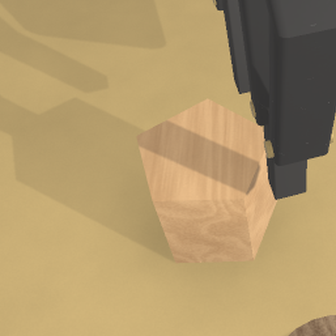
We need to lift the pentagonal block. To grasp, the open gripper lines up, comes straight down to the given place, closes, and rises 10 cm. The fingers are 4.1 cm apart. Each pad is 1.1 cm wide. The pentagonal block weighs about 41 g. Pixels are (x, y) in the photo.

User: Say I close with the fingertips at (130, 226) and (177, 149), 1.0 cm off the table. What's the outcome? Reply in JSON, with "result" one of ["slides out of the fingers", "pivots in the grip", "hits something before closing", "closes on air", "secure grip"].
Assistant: {"result": "slides out of the fingers"}
